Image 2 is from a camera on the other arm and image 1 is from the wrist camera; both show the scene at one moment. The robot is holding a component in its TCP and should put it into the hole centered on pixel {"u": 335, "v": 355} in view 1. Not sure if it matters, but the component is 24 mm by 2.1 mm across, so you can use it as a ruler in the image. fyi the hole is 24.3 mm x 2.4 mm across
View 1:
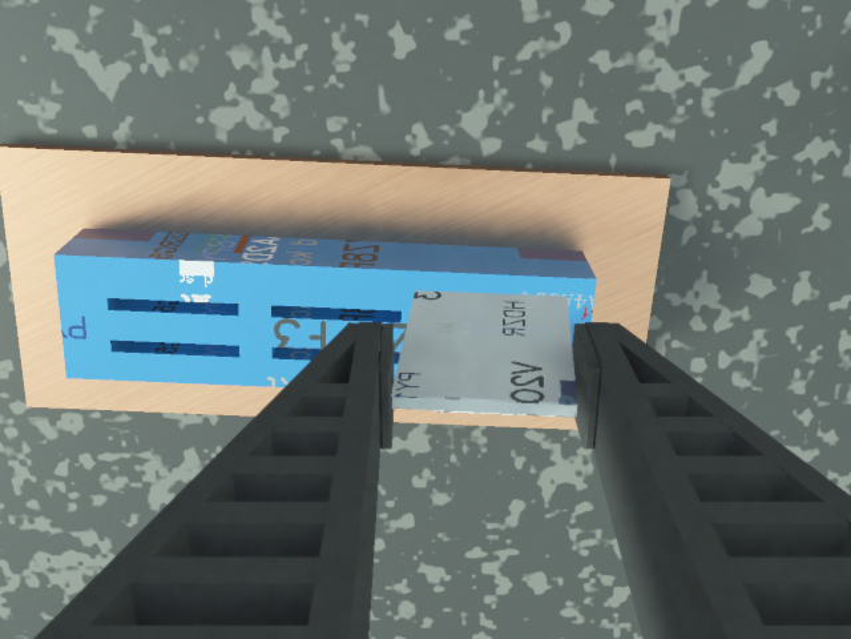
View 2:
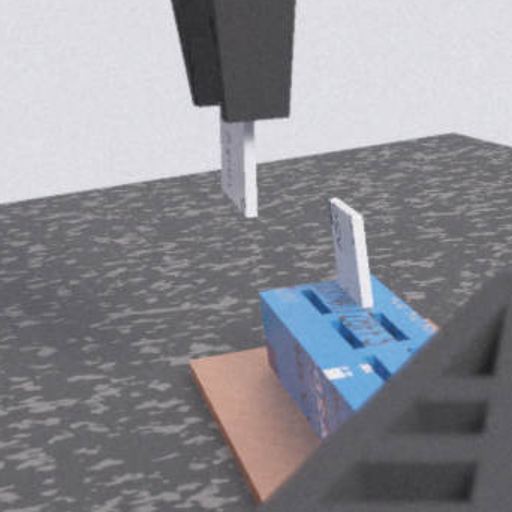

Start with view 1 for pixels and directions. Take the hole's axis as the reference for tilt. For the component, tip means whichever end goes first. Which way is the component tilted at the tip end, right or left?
Right
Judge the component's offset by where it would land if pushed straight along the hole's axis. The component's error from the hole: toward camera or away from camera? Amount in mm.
Toward camera, 21.7 mm.
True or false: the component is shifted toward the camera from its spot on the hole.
True
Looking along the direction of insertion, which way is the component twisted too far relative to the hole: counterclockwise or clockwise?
counterclockwise
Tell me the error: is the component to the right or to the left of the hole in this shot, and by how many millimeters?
To the right, 26.5 millimeters
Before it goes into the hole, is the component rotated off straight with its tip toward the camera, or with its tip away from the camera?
It's rotated with its tip toward the camera.
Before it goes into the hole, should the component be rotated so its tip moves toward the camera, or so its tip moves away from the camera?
It should be rotated so its tip moves away from the camera.
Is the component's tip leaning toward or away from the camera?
It's leaning toward the camera.
